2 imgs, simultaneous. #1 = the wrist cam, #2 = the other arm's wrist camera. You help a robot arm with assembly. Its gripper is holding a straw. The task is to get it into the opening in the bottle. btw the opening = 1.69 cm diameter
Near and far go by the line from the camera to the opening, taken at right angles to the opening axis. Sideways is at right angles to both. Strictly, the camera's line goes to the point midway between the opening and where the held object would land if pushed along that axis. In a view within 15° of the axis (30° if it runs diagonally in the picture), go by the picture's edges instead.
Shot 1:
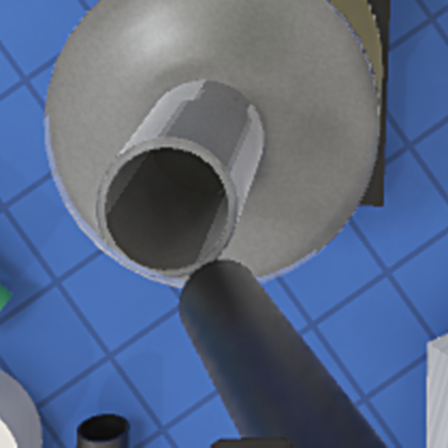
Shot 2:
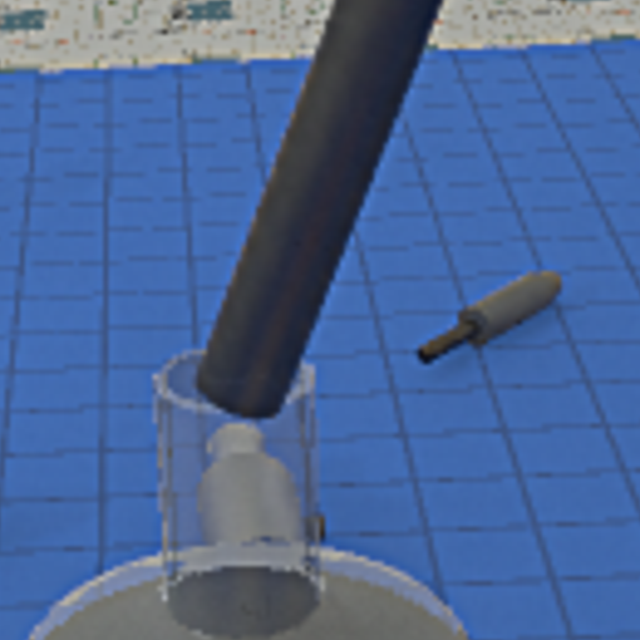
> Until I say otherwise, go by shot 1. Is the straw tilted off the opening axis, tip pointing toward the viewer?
no
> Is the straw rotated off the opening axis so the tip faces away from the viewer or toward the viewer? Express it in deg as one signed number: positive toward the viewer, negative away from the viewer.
-14
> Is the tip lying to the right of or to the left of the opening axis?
right
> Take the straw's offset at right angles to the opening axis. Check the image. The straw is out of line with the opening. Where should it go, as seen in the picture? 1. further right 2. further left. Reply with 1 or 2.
2
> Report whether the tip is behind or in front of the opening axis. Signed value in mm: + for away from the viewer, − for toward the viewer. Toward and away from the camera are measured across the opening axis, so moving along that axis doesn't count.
+6.9
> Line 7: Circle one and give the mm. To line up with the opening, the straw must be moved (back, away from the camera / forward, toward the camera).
Forward, toward the camera, 6.9 mm
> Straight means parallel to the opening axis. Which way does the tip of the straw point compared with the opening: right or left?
Left
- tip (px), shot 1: (219, 301)
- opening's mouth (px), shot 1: (166, 208)
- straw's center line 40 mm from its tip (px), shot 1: (299, 427)
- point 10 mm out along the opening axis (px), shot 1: (151, 237)
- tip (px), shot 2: (238, 392)
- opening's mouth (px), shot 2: (234, 375)
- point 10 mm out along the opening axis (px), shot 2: (231, 299)
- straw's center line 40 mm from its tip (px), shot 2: (355, 86)
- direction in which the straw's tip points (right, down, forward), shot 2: [-0.29, 0.81, 0.51]
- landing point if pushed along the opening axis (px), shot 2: (239, 423)
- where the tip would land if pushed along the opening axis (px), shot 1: (223, 287)
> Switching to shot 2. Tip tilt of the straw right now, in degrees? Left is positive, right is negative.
+20°
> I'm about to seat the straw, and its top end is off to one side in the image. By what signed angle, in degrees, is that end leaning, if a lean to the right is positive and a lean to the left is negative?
20°
